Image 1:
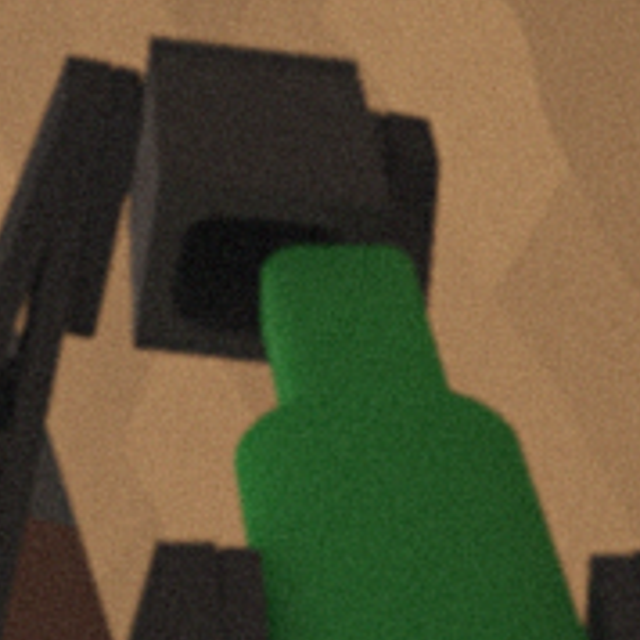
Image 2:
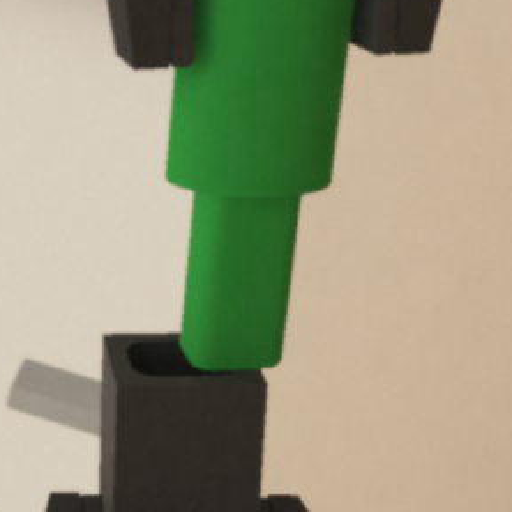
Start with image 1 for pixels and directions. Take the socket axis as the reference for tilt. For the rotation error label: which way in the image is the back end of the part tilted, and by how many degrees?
Right, 2°
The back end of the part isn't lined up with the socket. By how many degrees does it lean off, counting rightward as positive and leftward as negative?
+2°
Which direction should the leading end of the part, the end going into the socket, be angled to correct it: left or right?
right
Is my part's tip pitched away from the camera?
No.
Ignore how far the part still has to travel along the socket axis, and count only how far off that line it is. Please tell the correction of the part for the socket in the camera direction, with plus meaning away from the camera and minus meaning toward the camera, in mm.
-2 mm
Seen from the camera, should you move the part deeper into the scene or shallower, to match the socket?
Shallower
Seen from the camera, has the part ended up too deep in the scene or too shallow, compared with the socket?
Too deep
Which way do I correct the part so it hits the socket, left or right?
left
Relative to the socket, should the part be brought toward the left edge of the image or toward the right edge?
It should be brought toward the left edge.
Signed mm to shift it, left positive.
5 mm
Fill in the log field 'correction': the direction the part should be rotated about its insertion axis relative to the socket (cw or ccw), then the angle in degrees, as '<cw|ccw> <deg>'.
cw 7
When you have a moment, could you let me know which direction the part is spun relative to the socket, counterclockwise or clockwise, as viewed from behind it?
Counterclockwise
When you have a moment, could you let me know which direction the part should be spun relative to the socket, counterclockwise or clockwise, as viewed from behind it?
Clockwise
